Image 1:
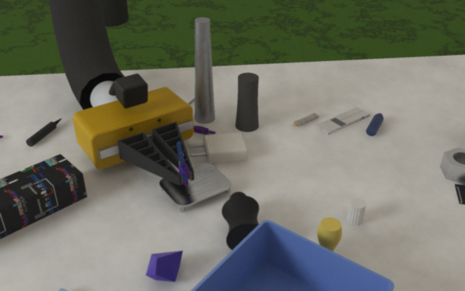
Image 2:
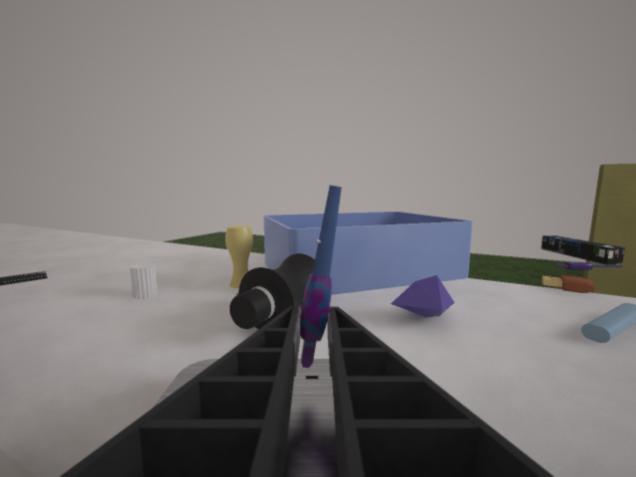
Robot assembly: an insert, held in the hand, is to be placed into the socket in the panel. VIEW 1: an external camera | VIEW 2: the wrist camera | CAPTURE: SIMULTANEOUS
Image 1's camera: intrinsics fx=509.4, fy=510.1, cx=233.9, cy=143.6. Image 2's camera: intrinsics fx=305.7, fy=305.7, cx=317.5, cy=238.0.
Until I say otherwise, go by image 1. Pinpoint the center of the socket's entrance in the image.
[188, 195]
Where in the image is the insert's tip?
[186, 185]
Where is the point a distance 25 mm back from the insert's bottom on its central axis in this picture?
[183, 168]
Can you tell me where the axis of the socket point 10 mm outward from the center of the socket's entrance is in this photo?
[188, 187]
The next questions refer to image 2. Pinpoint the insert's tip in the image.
[305, 367]
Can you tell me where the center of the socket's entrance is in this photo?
[311, 377]
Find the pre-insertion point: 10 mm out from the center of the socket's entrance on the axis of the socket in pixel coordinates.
[311, 351]
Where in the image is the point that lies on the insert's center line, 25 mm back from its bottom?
[317, 294]
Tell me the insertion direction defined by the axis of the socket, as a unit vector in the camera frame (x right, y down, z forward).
[0.00, 0.99, 0.16]
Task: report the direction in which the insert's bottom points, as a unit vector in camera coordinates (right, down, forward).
[-0.16, 0.99, 0.06]
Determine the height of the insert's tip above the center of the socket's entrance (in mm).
7.7
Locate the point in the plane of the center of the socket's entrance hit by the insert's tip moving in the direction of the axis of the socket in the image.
[305, 388]
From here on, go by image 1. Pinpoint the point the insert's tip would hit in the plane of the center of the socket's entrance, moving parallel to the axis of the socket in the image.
[187, 191]
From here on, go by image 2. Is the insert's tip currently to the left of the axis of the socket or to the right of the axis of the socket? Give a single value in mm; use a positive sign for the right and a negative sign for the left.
-2.1
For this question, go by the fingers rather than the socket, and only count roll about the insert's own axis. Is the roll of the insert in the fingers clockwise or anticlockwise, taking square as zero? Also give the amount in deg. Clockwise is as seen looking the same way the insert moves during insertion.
Can't tell exactly from this view: somewhere between 4° clockwise and 30° anticlockwise. I'd look again from closer, or from another side.
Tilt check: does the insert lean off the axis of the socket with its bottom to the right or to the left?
left
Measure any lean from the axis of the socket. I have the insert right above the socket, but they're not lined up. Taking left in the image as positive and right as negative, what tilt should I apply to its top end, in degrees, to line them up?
9°
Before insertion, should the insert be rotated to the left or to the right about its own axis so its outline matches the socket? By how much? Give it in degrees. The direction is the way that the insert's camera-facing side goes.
Hard to tell from this view: probably between 39° left and 5° left. A closer look or another angle would help.
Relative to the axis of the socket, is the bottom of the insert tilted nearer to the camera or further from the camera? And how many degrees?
6° nearer
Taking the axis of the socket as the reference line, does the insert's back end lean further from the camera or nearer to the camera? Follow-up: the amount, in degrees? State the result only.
6° further
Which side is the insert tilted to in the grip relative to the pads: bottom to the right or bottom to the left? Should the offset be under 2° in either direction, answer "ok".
left
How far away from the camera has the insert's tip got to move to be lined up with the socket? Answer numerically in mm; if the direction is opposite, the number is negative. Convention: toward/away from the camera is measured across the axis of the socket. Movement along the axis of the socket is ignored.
5.9
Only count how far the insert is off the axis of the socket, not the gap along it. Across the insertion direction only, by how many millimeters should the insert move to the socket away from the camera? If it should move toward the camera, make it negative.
+5.9 mm
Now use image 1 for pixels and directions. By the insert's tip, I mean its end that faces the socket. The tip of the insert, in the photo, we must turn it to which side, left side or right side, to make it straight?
left
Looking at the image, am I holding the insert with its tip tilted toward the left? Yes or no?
No
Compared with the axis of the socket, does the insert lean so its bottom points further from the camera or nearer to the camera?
further
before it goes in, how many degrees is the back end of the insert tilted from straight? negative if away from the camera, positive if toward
+10°
